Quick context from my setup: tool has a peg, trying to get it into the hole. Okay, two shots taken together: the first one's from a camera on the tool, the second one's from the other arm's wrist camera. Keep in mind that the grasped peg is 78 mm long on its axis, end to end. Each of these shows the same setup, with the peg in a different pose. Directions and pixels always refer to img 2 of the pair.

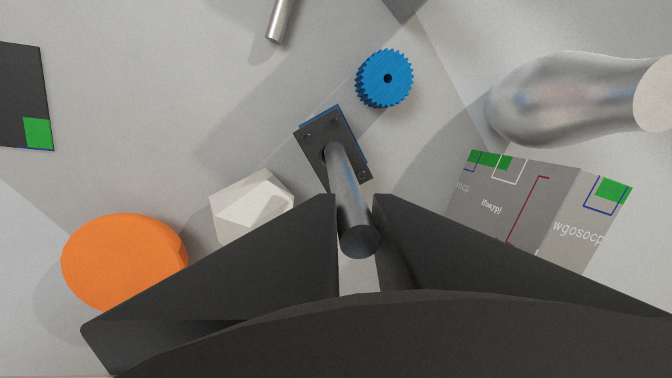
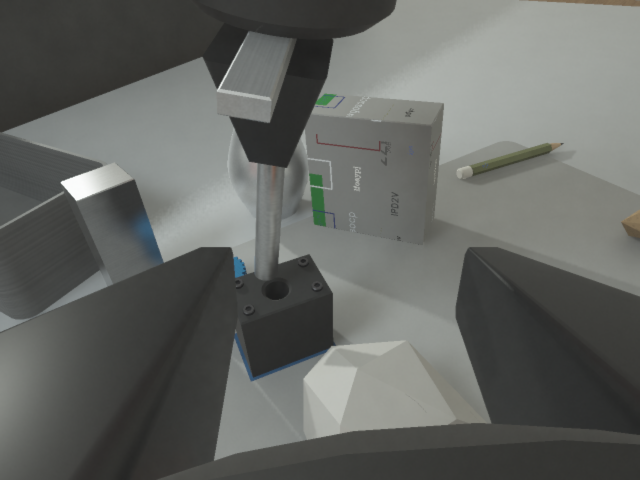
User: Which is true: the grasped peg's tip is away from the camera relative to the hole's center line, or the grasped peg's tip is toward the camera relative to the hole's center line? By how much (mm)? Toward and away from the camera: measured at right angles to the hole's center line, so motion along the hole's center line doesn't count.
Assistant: Away, 3 mm

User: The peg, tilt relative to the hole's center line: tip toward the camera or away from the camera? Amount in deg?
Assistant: Toward, 2°

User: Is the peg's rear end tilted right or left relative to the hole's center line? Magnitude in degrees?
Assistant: Right, 8°

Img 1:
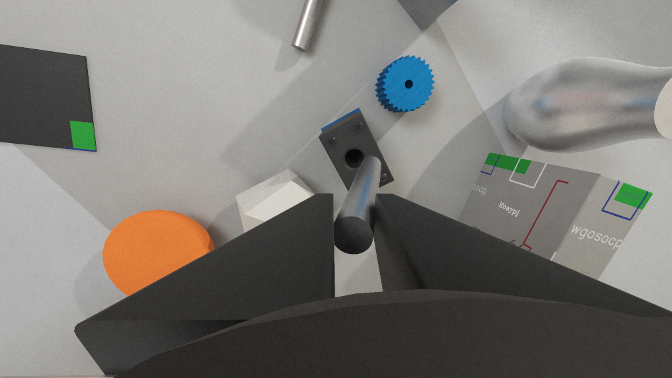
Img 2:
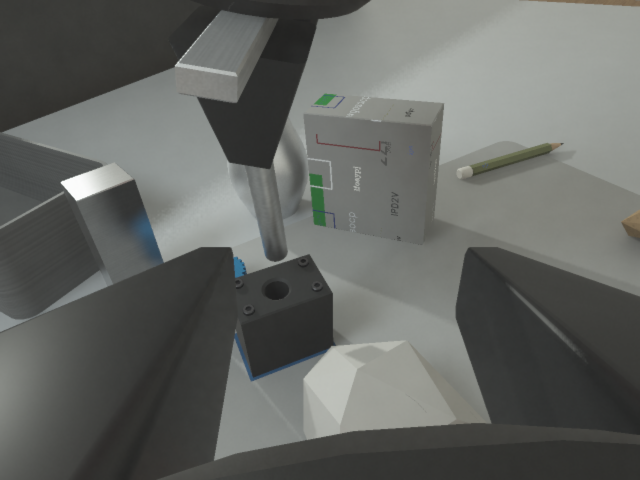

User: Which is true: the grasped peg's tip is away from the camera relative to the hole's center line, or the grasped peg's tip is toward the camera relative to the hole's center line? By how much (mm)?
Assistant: Away, 8 mm

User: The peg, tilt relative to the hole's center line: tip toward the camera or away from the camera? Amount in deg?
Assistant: Away, 9°

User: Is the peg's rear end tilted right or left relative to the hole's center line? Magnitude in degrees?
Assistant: Left, 2°

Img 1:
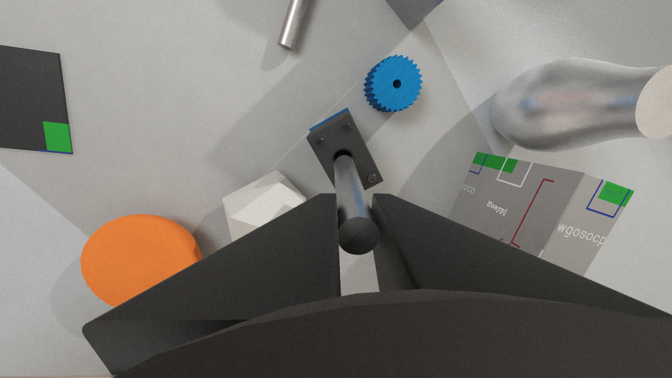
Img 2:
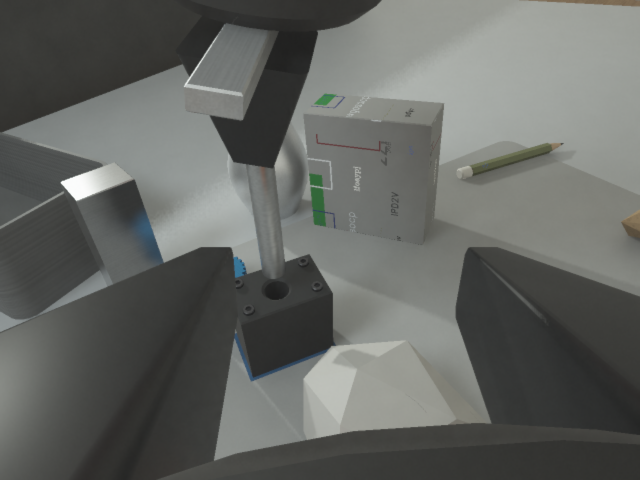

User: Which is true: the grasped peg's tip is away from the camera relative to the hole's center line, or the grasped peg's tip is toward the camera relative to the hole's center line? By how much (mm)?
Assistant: 0 mm

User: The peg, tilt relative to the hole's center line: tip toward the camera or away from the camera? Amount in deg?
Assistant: 0°

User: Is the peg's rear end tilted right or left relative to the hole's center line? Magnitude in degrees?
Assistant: 0°

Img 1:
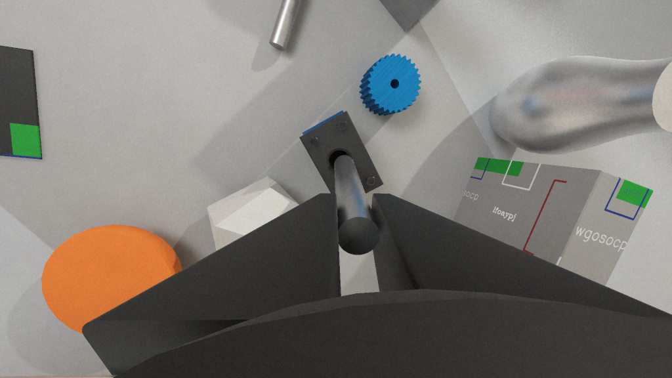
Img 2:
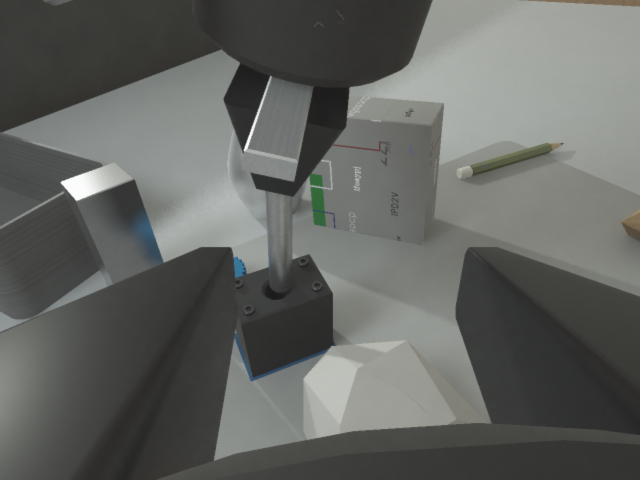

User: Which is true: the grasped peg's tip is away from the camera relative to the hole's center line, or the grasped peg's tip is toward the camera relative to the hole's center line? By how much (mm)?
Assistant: Away, 2 mm

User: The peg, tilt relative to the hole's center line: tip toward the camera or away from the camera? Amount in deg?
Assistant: Away, 2°

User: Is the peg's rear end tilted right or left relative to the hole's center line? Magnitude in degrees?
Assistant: Right, 4°
